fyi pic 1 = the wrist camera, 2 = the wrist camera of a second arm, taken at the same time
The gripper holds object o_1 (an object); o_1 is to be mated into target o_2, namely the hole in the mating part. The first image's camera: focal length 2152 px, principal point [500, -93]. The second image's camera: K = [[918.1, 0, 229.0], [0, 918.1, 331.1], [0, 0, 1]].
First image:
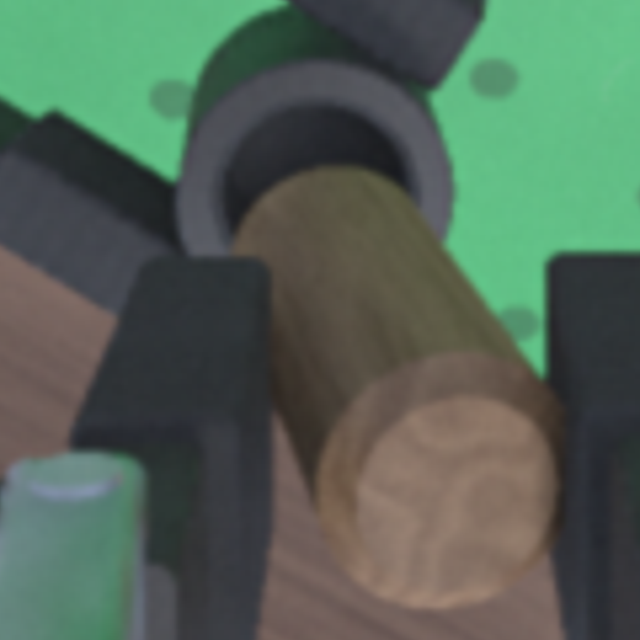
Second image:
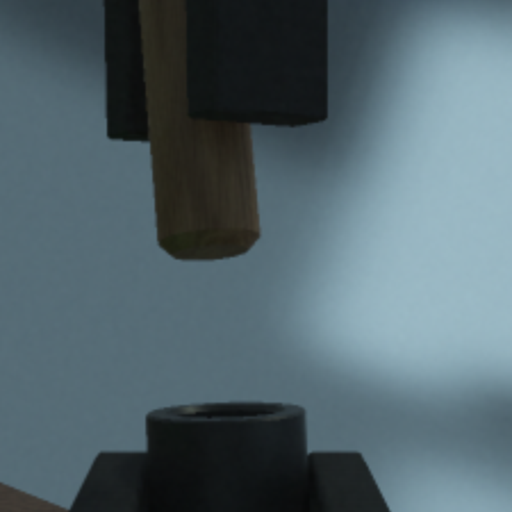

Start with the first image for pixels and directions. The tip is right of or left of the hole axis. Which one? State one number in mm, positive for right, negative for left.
0
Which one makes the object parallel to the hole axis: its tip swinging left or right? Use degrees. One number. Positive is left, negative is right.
-8
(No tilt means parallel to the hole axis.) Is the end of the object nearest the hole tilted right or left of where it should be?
left
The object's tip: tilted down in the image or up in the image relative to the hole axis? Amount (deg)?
Up, 2 degrees
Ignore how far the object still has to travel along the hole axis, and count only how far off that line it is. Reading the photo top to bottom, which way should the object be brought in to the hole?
Toward the bottom
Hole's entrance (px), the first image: [316, 197]
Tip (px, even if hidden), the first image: [327, 259]
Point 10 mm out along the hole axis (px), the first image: [318, 228]
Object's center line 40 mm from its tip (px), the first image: [440, 464]
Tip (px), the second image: [210, 253]
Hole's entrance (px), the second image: [225, 410]
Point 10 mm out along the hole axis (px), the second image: [223, 346]
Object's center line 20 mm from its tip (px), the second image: [199, 128]
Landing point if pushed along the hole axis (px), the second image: [215, 411]
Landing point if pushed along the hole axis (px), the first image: [321, 179]
